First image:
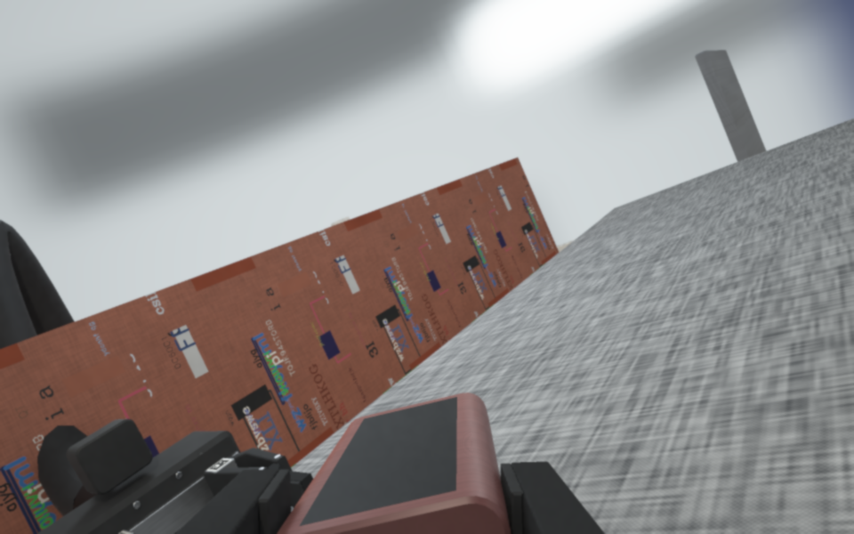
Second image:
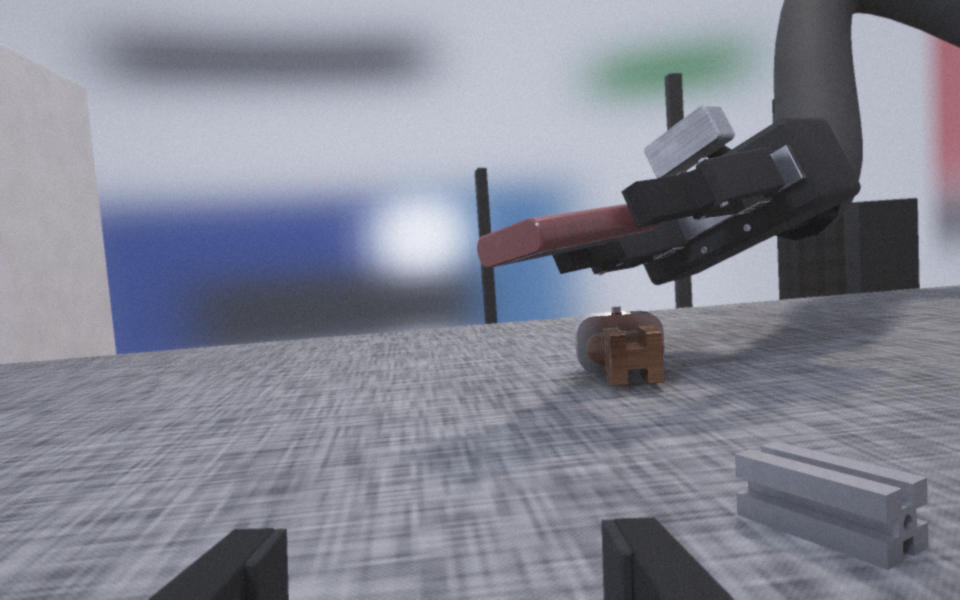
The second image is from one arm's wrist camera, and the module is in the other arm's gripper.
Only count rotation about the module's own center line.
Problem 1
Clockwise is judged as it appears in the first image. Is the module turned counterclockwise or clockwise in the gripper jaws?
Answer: Counterclockwise

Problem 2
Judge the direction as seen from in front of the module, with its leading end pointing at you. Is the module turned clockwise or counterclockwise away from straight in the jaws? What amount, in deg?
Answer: 12° clockwise
